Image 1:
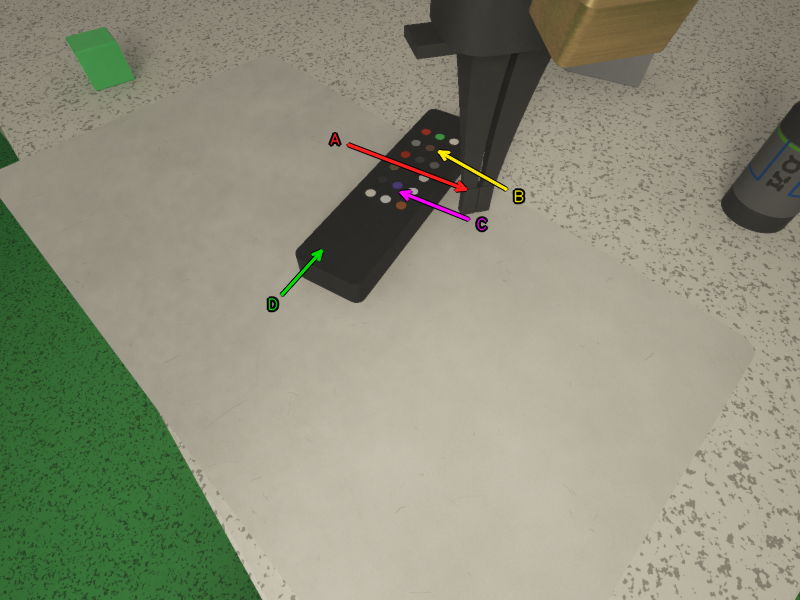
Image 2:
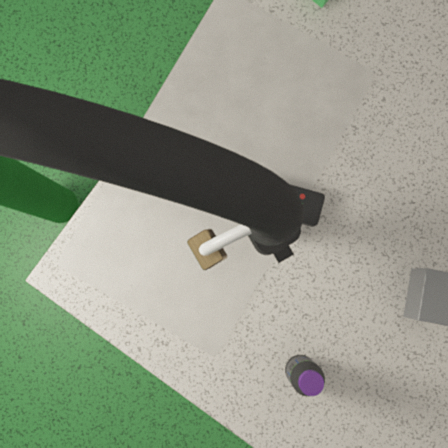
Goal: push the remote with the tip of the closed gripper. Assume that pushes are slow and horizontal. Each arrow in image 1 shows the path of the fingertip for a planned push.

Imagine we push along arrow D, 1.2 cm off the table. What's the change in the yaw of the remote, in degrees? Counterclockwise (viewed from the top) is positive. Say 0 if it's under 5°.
0
